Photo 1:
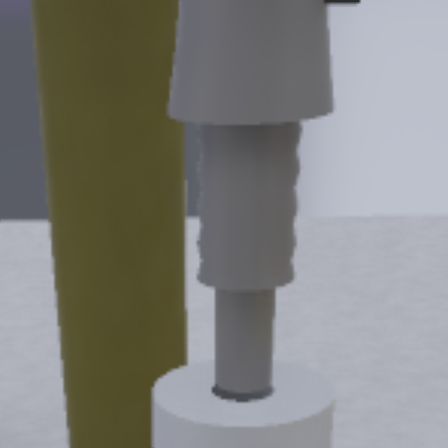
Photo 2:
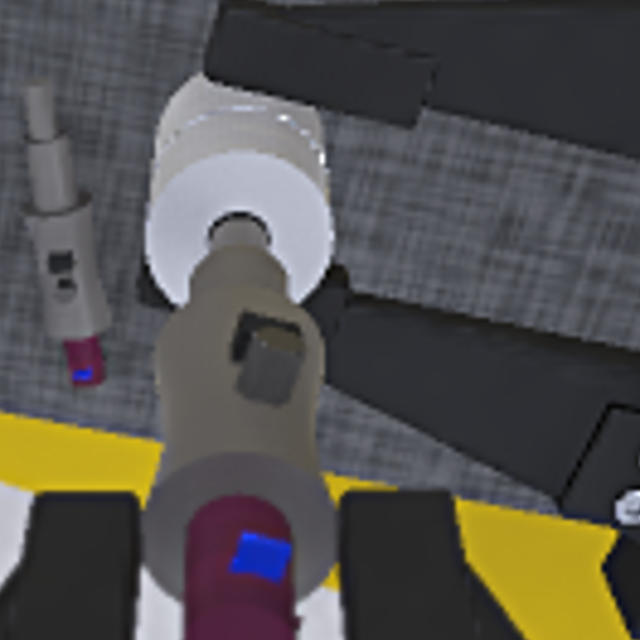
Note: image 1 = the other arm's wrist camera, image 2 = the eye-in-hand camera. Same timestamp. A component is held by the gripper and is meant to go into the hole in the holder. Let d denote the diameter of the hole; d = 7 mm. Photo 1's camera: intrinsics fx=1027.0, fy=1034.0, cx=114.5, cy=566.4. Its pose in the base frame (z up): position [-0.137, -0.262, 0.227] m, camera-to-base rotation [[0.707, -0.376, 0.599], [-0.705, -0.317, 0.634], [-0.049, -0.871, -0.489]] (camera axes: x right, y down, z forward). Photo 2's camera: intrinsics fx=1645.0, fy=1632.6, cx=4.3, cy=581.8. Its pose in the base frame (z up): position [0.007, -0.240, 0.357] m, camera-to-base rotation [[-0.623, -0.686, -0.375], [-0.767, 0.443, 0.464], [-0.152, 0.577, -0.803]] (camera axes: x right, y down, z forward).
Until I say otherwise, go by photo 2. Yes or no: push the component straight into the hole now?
Yes. It's lined up and straight, so guide it straight in.
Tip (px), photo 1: (243, 382)
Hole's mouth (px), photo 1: (242, 389)
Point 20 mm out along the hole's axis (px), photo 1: (247, 204)
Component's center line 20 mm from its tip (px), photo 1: (247, 195)
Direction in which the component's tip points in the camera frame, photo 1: [0.04, 0.85, 0.52]
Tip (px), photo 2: (238, 244)
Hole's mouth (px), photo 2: (238, 241)
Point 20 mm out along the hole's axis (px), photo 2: (238, 322)
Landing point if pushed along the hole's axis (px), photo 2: (238, 241)
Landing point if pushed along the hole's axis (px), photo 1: (242, 389)
